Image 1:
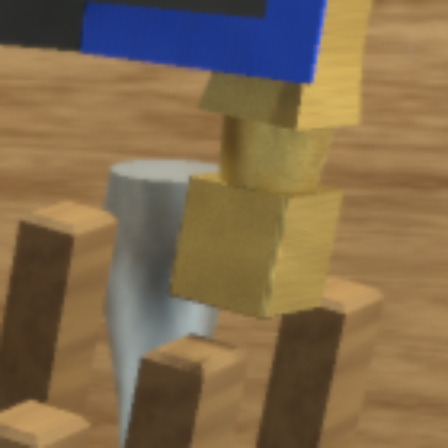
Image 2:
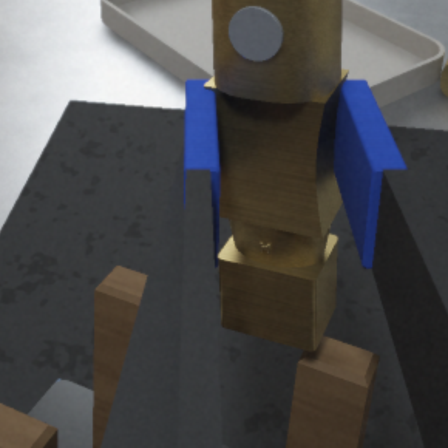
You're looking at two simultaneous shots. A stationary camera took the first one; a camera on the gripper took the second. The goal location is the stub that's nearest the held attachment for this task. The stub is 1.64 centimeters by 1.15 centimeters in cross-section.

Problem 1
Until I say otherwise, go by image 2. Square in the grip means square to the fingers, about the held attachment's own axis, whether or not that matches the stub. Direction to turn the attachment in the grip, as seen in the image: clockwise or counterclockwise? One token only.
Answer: counterclockwise
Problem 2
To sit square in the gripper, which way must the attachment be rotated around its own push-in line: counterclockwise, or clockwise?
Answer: It must be rotated counterclockwise, by 25 degrees.
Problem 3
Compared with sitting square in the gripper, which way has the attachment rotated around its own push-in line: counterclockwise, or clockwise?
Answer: It has rotated clockwise, by 25 degrees.
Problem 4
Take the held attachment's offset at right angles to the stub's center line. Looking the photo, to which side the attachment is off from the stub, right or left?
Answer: Left
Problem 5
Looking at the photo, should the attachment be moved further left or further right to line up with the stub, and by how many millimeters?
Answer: Further right, 15 mm
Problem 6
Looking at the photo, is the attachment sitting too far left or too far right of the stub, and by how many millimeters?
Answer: Too far left, 15 mm
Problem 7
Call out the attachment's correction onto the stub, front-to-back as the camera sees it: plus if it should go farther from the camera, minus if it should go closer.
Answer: -3 mm
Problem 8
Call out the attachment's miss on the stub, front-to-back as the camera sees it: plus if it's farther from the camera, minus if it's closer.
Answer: +3 mm
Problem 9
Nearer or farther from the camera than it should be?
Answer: farther
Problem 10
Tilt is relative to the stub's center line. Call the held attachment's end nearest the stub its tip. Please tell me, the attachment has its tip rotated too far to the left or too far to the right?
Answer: Too far to the right.
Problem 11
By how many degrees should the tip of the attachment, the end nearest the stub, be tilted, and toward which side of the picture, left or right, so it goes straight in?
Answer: 6° to the left
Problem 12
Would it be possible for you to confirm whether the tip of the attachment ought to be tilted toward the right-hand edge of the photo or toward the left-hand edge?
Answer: It ought to be tilted toward the left-hand edge.
